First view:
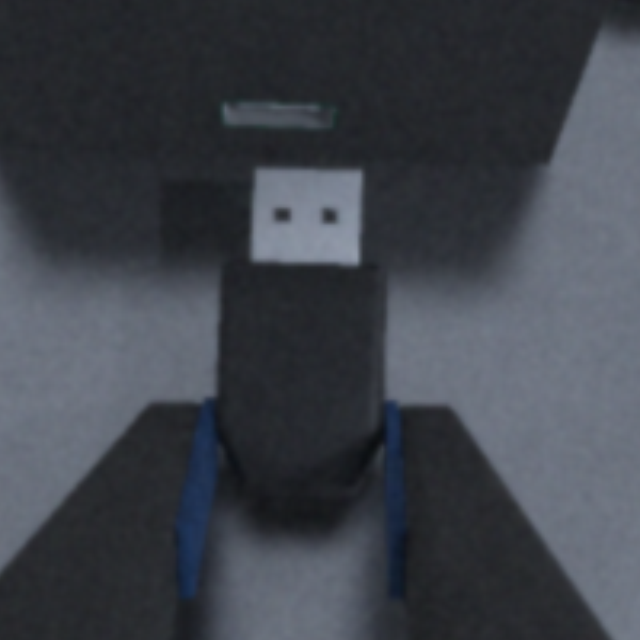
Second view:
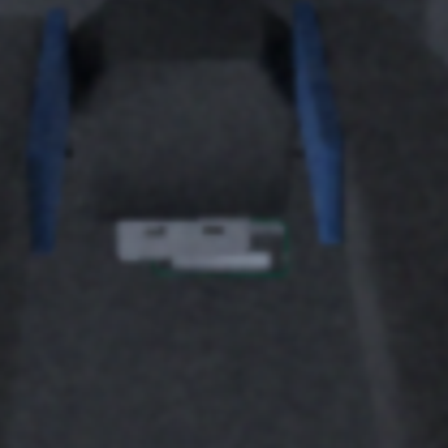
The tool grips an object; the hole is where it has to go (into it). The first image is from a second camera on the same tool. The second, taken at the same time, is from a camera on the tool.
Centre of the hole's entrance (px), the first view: (279, 115)
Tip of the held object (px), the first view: (307, 176)
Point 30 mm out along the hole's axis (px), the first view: (271, 356)
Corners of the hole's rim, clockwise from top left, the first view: (224, 102), (333, 106), (332, 128), (225, 123)
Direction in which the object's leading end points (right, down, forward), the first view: [0.02, -0.98, 0.20]
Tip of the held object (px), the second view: (183, 237)
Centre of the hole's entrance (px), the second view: (220, 248)
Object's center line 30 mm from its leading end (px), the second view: (182, 70)
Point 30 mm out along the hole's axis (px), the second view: (223, 108)
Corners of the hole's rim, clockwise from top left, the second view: (156, 223), (284, 224), (285, 272), (155, 272)
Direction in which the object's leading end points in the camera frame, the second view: [-0.01, 0.54, 0.84]
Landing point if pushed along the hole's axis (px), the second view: (184, 275)
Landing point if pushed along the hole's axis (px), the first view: (309, 104)
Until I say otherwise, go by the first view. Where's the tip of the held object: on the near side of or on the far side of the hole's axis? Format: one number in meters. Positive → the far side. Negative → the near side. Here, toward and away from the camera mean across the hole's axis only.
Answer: -0.0029
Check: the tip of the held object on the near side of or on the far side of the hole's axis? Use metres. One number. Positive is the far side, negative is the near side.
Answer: -0.0029
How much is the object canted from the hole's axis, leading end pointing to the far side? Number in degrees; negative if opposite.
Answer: -3
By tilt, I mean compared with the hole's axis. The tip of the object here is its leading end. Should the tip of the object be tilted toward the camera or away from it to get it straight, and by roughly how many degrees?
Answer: Away from the camera, 3°
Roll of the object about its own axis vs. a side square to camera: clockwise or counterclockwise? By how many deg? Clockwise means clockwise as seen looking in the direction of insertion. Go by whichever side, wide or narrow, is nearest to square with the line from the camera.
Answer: Counterclockwise, 2°
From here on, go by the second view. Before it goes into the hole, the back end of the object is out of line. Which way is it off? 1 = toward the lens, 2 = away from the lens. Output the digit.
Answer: 2
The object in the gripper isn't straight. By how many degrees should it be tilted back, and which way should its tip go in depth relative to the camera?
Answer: 3°, tip away from the camera
